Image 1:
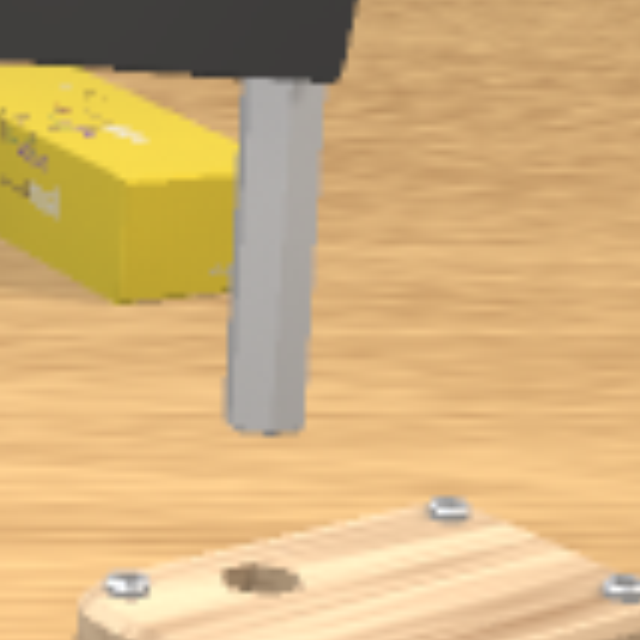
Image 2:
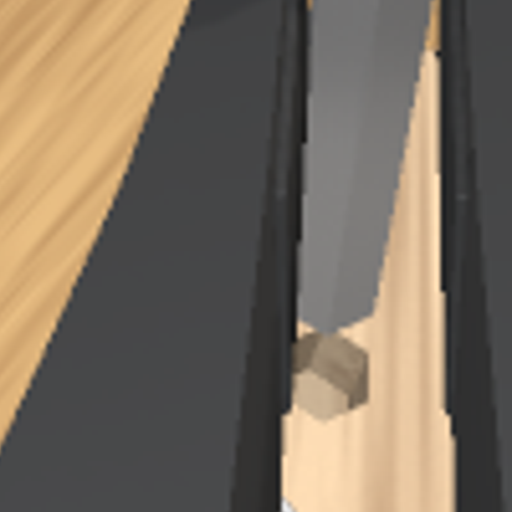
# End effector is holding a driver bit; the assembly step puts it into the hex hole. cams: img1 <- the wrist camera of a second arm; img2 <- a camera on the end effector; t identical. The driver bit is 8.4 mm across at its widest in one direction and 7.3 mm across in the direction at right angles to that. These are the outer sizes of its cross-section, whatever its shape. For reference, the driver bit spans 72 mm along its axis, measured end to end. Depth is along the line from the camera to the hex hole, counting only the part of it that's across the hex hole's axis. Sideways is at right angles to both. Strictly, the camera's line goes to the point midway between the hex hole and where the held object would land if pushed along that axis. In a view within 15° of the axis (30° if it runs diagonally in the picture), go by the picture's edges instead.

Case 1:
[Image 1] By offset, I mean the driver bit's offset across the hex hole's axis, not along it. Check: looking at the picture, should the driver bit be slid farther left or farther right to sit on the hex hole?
Farther right

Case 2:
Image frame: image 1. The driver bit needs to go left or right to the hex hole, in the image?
Right

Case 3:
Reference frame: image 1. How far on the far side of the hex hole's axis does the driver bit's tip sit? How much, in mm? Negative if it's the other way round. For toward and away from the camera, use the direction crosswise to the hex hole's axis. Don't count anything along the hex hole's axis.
2

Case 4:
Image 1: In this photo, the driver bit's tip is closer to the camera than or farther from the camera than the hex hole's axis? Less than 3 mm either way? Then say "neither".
neither

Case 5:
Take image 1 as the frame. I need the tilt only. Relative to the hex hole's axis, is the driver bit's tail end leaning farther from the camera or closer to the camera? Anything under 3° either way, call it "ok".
Farther

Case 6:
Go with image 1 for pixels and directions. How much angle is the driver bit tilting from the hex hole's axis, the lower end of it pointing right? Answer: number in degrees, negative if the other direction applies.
1.1

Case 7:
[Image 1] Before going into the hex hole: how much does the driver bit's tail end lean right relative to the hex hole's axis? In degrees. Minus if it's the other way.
-1.1
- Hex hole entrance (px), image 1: [262, 579]
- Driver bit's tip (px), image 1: [263, 428]
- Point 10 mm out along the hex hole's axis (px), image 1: [269, 485]
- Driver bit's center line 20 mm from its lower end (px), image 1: [275, 221]
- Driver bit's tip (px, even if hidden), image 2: [328, 292]
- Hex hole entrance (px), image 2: [324, 373]
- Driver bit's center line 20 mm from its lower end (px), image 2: [347, 159]
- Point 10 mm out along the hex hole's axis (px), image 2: [344, 326]
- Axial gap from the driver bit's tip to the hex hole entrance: 15 mm
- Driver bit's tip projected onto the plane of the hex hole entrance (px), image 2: [298, 365]
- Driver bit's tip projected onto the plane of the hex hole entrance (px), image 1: [252, 571]

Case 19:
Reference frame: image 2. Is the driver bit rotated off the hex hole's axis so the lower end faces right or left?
Right
